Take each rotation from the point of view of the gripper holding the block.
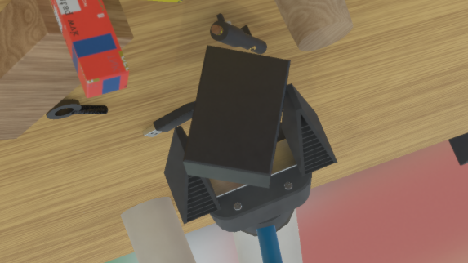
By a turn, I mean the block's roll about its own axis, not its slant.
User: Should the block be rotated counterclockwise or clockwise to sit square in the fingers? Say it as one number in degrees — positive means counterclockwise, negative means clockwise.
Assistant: -31.6
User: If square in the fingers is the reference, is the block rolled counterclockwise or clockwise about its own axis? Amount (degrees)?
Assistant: 31.6° counterclockwise
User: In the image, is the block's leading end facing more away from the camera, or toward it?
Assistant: toward
